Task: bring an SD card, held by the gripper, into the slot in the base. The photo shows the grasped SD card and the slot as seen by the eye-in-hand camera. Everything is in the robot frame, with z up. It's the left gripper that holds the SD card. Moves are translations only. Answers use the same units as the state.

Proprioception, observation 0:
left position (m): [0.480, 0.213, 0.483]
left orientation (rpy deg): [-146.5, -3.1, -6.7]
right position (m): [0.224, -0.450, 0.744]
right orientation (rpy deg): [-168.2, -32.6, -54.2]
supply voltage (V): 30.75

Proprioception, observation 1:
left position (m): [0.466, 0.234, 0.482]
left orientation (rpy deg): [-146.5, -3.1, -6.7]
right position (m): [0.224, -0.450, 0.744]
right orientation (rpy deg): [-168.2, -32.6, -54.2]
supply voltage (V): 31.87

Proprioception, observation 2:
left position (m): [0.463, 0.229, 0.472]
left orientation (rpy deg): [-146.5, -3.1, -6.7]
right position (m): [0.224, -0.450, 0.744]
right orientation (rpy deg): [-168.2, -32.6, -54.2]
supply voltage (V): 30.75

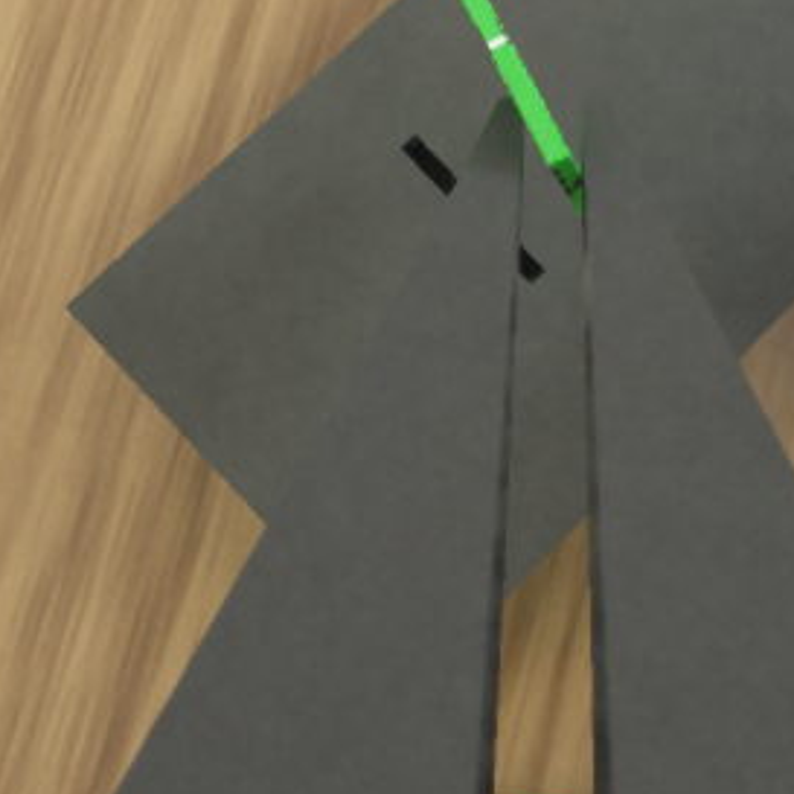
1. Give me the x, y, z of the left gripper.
[0.463, 0.229, 0.472]
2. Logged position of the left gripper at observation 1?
[0.466, 0.234, 0.482]
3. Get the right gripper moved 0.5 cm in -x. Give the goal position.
[0.219, -0.450, 0.744]
